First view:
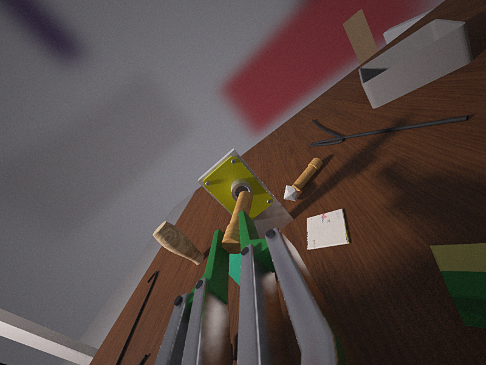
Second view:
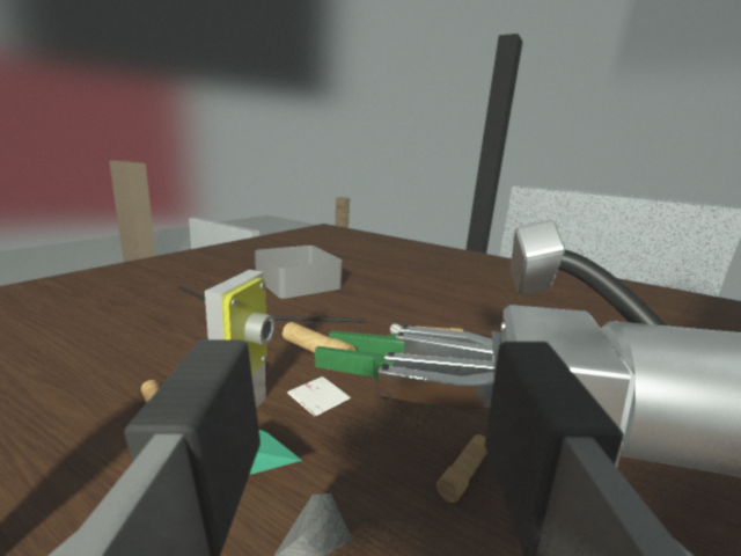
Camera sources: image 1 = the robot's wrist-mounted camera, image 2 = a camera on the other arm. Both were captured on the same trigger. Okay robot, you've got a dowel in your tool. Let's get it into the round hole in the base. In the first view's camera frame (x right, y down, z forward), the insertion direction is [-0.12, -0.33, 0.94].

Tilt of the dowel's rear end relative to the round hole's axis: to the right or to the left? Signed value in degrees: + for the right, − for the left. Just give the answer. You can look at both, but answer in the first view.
-20
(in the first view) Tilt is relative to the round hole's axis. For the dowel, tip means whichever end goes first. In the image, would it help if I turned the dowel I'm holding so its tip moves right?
No
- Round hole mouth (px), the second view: [268, 329]
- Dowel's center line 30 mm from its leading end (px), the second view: [318, 343]
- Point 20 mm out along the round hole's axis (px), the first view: [244, 200]
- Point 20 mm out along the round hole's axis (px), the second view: [292, 334]
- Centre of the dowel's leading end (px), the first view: [245, 196]
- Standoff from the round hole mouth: 16 mm
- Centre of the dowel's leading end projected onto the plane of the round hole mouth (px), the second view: [270, 327]
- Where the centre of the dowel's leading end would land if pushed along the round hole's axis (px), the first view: [243, 190]
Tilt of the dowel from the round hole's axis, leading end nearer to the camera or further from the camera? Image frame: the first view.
Nearer
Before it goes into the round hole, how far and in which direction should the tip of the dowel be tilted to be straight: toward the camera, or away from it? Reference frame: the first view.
8° away from the camera
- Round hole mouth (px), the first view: [242, 192]
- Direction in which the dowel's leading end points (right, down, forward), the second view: [-0.80, -0.23, 0.55]
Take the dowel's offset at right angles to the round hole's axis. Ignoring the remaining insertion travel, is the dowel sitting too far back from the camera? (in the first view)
No.
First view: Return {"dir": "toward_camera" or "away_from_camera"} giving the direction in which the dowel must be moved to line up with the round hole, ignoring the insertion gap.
{"dir": "away_from_camera"}
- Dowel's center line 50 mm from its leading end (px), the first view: [235, 237]
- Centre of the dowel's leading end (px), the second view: [289, 330]
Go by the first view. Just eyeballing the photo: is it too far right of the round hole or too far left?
It's too far right.
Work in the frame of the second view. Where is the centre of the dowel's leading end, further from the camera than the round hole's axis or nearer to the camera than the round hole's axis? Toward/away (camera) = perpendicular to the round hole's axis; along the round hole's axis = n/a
Further
